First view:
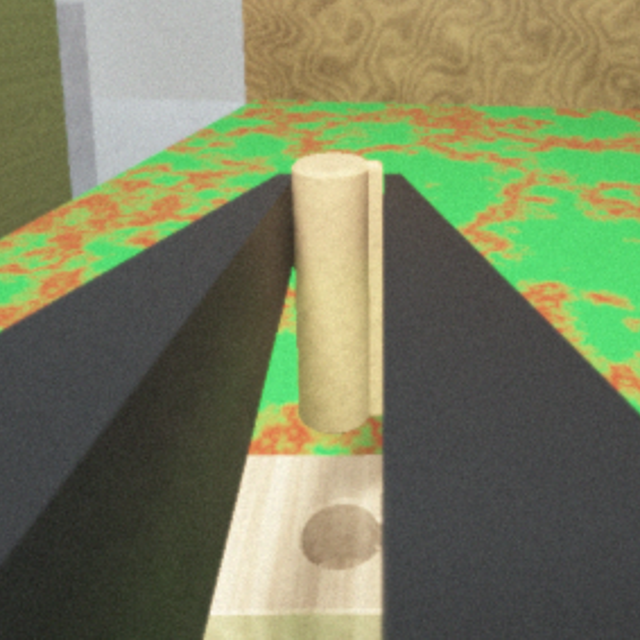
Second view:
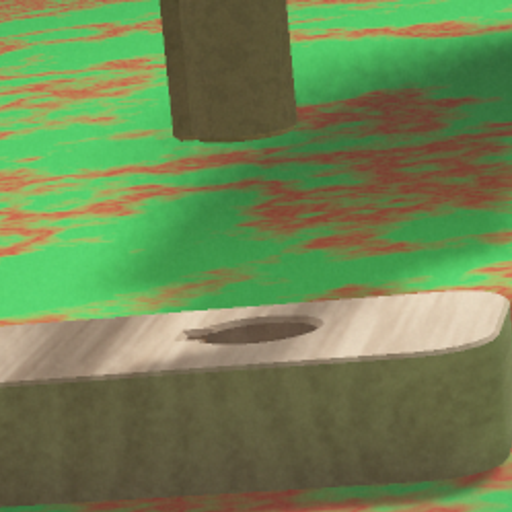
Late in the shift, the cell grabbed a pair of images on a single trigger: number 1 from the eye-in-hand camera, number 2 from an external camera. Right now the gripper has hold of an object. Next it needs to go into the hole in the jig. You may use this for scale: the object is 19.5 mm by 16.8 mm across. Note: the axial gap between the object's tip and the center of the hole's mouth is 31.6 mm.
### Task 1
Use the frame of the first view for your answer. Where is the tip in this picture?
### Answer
x=335, y=412
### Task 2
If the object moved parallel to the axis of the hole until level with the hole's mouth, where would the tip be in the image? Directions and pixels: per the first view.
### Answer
x=336, y=531
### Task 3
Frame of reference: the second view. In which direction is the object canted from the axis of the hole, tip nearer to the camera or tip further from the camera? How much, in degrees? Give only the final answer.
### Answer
0.0°
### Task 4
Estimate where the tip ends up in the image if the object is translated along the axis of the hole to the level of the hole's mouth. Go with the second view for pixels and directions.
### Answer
x=264, y=329
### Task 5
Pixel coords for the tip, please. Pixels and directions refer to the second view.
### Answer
x=245, y=134
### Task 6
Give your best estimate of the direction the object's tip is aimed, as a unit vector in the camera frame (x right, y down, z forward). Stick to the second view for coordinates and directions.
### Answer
[0.12, 0.96, 0.26]
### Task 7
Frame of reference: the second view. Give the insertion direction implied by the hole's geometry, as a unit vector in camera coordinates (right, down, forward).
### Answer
[0.13, 0.96, 0.26]
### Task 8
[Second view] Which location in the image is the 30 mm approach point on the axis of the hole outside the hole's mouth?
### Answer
x=239, y=145
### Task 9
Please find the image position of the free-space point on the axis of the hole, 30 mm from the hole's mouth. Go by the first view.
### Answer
x=340, y=419
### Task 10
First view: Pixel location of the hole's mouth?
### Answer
x=341, y=531
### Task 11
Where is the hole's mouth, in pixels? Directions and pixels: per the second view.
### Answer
x=258, y=329
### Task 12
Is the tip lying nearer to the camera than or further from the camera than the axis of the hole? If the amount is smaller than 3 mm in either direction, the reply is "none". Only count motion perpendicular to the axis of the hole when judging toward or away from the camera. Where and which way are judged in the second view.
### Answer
none
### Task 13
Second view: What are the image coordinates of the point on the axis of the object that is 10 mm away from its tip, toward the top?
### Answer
x=238, y=71
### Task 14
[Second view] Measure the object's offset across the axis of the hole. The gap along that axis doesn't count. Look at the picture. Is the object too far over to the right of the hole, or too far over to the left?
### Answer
right
